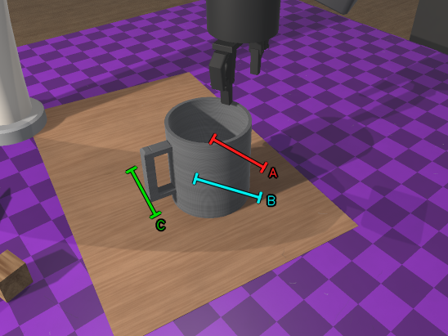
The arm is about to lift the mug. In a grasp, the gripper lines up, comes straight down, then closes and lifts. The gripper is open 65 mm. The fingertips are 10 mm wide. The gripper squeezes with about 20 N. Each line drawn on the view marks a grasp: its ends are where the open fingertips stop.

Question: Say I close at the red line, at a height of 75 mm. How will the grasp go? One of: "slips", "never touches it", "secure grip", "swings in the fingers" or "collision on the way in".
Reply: secure grip
